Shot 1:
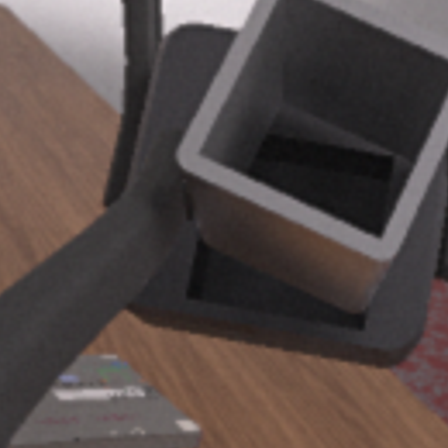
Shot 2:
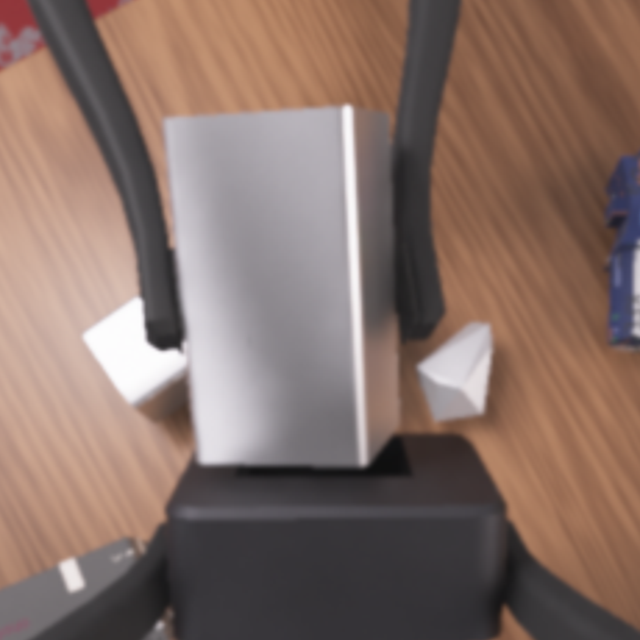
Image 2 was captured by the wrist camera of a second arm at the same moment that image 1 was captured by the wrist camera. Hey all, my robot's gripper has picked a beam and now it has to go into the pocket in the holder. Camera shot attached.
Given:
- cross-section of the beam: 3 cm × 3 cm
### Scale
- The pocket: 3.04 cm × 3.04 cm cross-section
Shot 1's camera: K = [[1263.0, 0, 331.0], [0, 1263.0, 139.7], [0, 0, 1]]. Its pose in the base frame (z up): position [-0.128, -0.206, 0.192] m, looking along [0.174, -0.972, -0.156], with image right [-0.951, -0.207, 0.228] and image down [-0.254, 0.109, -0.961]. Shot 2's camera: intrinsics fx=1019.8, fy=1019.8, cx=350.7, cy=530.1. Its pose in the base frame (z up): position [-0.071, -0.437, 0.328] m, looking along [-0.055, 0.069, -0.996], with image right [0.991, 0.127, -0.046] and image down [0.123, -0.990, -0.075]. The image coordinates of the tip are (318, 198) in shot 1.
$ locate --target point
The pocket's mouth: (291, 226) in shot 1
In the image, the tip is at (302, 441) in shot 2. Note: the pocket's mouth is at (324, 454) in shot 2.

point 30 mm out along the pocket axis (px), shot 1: (284, 188)
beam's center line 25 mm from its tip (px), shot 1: (323, 163)
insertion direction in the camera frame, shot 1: [0.01, 0.25, 0.97]
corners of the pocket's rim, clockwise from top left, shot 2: (247, 436), (401, 435), (413, 476), (233, 477)
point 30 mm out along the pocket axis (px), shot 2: (322, 287)
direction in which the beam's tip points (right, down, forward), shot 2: [0.05, 0.94, 0.33]
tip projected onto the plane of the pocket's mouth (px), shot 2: (303, 461)
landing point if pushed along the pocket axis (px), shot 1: (318, 203)
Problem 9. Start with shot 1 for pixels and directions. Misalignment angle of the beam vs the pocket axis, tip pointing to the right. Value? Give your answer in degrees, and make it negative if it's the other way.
-2.8
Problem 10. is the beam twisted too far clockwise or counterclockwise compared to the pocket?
clockwise
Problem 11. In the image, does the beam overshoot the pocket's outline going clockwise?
Yes.
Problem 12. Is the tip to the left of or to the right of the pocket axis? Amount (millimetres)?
5 mm right
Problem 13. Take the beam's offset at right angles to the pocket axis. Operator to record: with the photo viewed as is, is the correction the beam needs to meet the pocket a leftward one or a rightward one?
Leftward
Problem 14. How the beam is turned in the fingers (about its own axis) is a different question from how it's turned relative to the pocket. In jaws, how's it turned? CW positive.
+27.2°
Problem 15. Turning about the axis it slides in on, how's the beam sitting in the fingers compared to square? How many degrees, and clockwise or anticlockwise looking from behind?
27.2 degrees clockwise
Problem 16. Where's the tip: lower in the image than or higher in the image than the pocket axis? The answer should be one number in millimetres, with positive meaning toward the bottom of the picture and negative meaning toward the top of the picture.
-4
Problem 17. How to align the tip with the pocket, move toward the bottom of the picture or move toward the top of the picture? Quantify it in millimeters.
4 mm down
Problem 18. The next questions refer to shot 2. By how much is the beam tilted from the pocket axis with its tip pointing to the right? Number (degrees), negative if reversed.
2.7
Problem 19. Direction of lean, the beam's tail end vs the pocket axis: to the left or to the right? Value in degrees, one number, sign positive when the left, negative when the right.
2.7
